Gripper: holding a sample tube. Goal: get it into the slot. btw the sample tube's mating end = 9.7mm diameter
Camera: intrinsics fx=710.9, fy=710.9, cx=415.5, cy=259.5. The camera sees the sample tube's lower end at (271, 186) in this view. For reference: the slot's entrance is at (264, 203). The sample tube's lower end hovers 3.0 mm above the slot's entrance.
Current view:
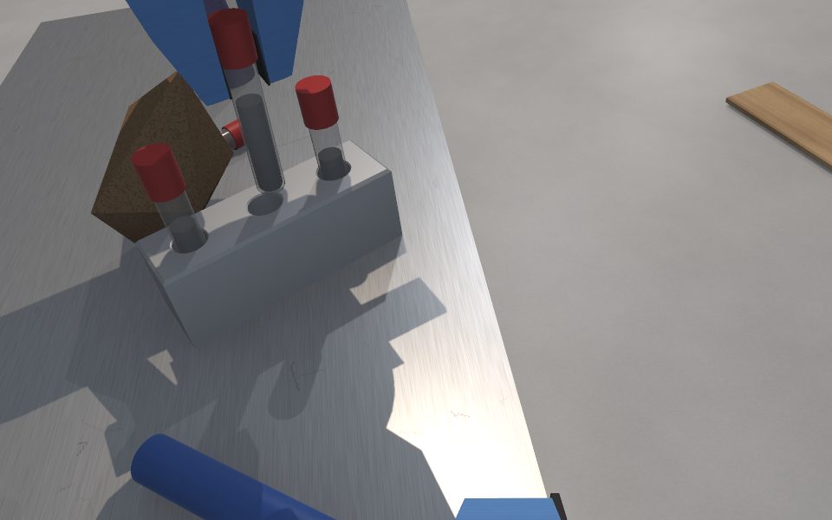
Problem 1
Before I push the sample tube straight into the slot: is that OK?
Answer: Not yet. Swing the sample tube's tail end 2° left, pivoting on its leading end. Move the sample tube 4.0 mm left and 4.0 mm towards the camera. Then guide it straight in.
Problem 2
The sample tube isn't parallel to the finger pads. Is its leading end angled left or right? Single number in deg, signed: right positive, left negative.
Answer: -2
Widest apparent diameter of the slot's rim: 35 px
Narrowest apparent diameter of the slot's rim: 20 px
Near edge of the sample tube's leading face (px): (274, 193)
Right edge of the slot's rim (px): (281, 198)
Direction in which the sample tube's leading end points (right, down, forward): [0.07, 0.73, 0.68]
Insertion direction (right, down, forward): [0.12, 0.73, 0.67]
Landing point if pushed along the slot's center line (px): (273, 193)
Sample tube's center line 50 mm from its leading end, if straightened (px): (227, 48)
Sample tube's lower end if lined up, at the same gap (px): (261, 196)
